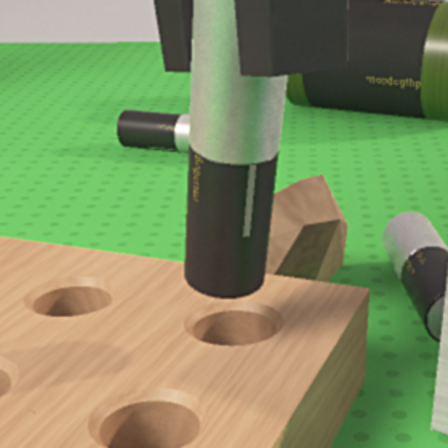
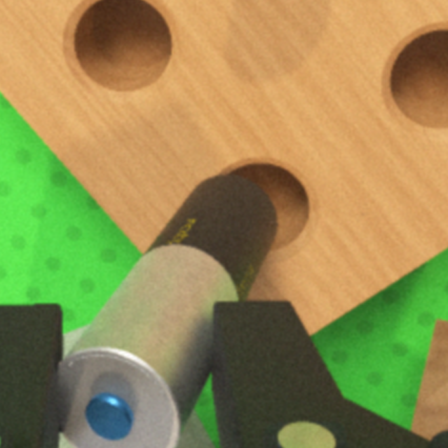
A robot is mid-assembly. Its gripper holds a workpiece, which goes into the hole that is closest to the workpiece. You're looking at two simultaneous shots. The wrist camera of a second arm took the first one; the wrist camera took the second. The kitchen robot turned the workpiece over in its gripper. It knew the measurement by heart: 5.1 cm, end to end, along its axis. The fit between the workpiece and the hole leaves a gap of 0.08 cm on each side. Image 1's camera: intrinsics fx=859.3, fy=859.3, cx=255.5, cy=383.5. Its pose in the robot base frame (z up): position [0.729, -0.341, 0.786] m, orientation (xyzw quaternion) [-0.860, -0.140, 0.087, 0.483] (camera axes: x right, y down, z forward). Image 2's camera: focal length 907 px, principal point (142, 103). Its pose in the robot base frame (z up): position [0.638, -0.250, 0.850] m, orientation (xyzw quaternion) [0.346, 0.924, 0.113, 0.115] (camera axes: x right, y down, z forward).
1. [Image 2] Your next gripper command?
Tilt the workpiece's rear end 11° right, pivoting on its leading end. Shift the workpiece 4.5 mm right and 3.7 mm away from the camera. Then push it straight in.
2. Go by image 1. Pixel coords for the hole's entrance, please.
(233, 321)
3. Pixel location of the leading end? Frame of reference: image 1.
(224, 277)
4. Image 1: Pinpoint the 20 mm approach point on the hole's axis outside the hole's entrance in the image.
(230, 221)
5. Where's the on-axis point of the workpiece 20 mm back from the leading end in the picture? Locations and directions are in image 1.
(231, 173)
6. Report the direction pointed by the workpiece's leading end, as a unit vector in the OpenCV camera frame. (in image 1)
[-0.09, 0.75, 0.66]
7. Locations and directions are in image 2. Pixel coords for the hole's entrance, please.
(260, 211)
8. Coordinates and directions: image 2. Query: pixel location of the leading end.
(231, 218)
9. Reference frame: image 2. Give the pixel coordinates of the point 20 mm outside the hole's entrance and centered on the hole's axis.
(259, 267)
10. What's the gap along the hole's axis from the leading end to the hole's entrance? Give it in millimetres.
11.8 mm
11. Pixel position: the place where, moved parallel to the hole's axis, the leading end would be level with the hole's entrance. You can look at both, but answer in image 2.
(234, 188)
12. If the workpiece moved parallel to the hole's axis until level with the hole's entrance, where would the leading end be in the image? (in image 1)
(226, 336)
